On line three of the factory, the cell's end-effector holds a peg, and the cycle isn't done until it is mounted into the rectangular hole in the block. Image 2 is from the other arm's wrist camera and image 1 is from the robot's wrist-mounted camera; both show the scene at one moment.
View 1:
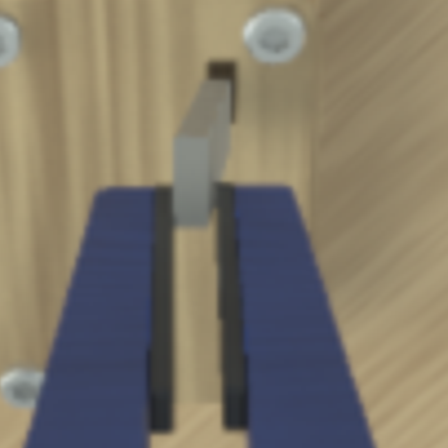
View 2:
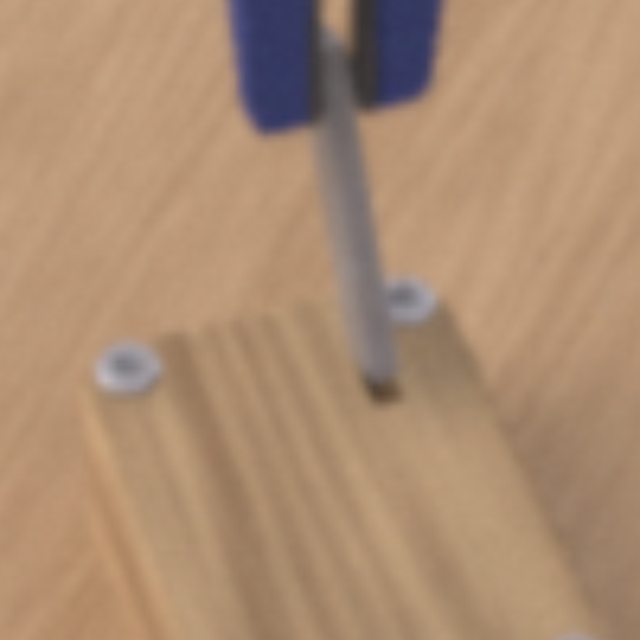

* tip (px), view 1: (215, 117)
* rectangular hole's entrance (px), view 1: (222, 92)
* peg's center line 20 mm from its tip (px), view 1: (202, 151)
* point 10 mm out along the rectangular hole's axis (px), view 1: (225, 142)
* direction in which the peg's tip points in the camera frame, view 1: [0.06, -0.20, 0.98]
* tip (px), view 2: (374, 362)
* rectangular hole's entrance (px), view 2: (376, 374)
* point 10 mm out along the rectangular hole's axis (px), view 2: (382, 307)
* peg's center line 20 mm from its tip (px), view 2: (342, 180)
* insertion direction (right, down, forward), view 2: [0.02, 0.51, 0.86]
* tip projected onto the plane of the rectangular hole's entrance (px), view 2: (372, 384)
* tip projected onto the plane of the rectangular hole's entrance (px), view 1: (214, 100)
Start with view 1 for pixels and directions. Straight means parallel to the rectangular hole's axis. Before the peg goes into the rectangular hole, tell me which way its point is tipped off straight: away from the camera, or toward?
Away
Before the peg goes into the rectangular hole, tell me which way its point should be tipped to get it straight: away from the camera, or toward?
Toward
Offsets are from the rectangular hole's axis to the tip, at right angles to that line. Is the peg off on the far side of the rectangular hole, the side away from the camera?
Yes
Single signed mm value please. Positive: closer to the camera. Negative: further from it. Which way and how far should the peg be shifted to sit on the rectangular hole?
1
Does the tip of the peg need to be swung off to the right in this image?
No.
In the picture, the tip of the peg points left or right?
right
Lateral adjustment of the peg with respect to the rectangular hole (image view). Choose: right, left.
Right
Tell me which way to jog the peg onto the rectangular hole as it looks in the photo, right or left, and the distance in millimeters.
Right, 1 millimeter
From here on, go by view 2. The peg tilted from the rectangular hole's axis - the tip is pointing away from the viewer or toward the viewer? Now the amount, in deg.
toward, 19 degrees
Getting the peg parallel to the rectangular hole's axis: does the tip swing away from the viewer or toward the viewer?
away
